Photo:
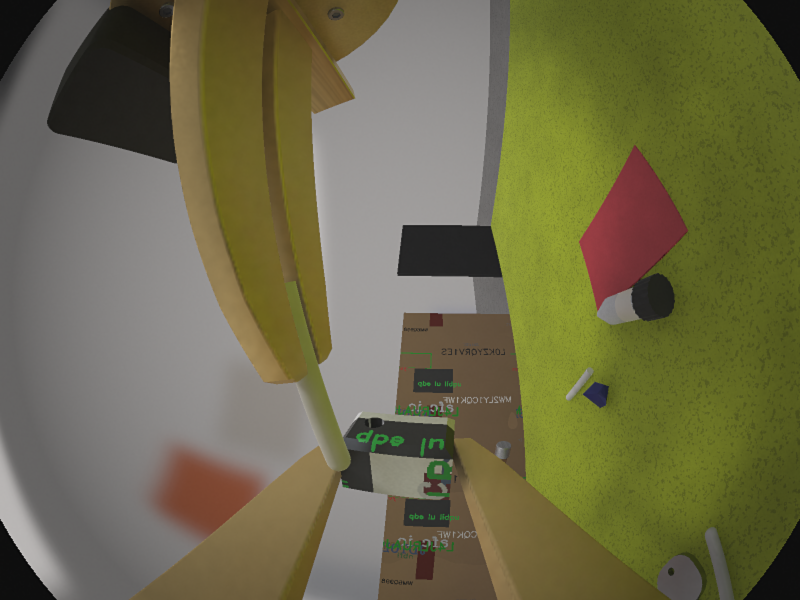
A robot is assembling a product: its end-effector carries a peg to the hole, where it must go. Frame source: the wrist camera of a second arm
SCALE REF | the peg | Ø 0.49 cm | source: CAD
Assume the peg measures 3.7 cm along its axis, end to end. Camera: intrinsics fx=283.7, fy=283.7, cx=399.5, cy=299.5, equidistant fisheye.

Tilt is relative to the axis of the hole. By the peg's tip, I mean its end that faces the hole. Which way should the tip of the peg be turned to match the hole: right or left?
Left
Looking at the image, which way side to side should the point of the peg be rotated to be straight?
Left
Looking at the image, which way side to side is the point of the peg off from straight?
Right
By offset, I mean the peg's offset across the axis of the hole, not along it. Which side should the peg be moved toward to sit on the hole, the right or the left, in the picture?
right
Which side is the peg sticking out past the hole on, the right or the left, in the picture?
left
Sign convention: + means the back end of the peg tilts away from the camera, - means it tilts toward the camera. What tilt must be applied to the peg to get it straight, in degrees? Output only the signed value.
-4
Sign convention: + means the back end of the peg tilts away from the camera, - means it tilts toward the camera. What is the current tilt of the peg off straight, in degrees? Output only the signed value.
+4
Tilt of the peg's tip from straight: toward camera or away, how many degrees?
Toward, 4°
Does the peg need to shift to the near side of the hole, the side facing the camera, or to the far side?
far
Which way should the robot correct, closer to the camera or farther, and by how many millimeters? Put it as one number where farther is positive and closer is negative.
+19 mm
